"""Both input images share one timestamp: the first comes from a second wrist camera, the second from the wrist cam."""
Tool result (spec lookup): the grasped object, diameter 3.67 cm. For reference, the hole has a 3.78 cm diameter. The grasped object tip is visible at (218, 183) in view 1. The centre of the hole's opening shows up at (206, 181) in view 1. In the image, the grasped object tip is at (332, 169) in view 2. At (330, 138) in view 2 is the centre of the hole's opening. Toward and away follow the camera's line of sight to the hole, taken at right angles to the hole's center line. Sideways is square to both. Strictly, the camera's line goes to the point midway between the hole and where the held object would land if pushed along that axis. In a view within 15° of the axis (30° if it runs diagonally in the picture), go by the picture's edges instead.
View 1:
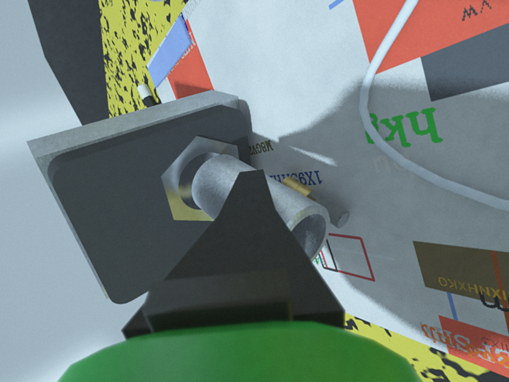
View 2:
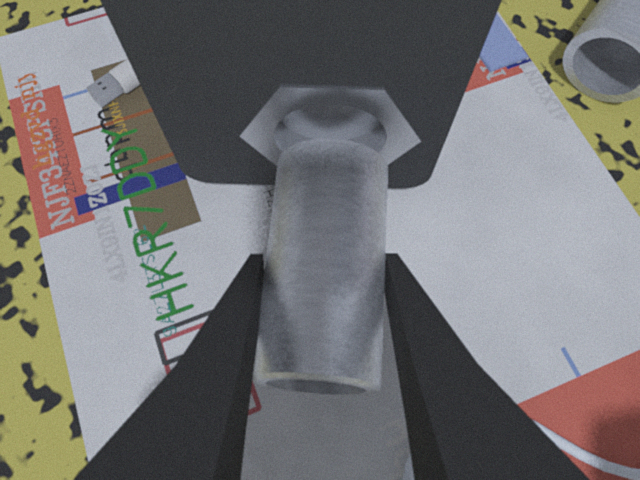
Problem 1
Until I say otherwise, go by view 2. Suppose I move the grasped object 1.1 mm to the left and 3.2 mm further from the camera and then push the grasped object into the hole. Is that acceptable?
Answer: No. That move goes the wrong way. Tilt the grasped object's rear end 3° to the right, pivoting on its tip. Shift the grasped object 1.1 mm to the left and 3.2 mm nearer to the camera. Then push it straight in.

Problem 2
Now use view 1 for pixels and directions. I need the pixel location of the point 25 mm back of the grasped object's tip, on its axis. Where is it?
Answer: (243, 200)

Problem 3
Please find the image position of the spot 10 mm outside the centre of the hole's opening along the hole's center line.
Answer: (215, 187)

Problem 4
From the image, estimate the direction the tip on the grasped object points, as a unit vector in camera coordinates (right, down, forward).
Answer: [-0.62, -0.39, 0.68]

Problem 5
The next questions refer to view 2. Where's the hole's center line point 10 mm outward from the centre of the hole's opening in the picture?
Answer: (329, 164)

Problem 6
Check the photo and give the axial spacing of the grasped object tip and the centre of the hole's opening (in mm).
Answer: 9.7

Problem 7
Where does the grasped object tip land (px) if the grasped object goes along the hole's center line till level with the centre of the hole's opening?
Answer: (333, 144)

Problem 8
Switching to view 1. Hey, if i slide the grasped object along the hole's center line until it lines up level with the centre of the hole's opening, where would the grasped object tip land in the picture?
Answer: (210, 178)
